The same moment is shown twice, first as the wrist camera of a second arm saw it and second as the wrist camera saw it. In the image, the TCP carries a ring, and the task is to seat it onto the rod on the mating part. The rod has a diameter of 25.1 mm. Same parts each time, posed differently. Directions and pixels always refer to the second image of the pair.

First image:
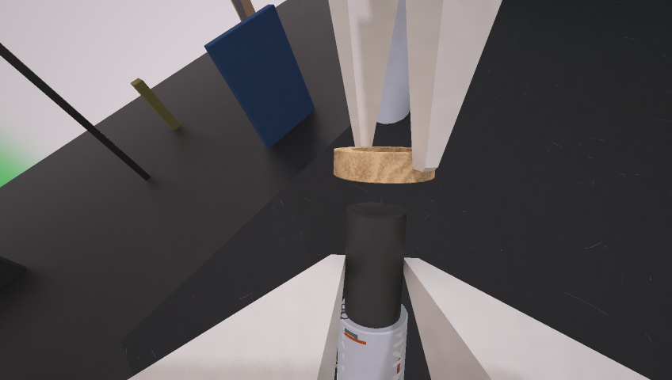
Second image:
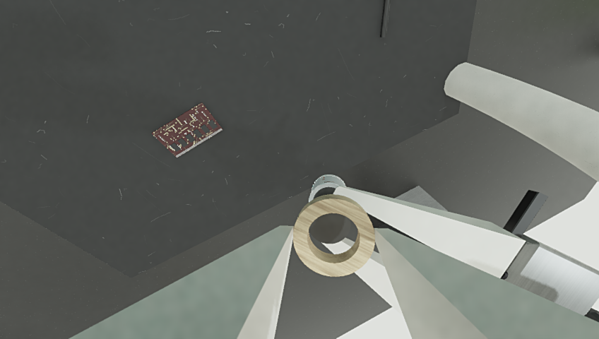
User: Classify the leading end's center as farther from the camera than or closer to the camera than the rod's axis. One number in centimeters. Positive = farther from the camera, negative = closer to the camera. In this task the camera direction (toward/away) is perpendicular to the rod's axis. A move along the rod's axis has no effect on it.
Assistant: -0.13

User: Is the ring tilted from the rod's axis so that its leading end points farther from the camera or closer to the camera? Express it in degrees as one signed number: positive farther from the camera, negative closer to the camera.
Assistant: 0

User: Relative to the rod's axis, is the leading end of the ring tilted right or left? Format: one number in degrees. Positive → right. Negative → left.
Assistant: 0
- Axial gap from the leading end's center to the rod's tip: 1.52 cm

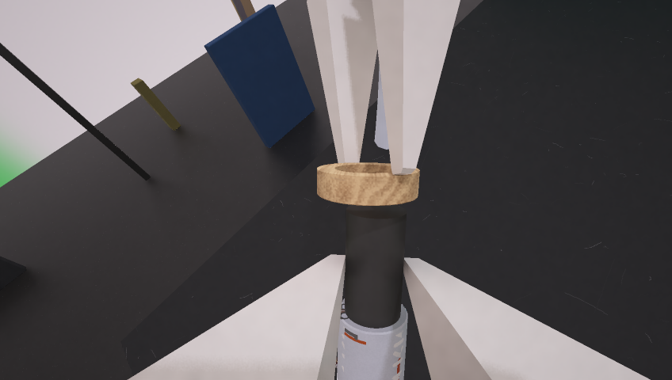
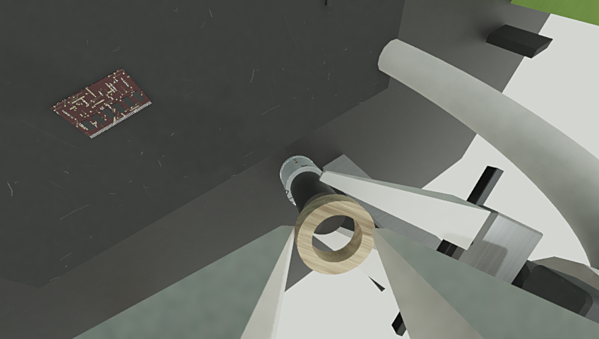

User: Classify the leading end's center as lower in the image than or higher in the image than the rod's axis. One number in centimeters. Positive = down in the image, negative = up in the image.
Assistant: +0.56

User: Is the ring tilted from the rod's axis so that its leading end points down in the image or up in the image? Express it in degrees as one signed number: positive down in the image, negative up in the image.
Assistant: 0

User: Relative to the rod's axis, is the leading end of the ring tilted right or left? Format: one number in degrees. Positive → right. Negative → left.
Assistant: 0
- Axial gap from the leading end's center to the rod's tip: 0.80 cm
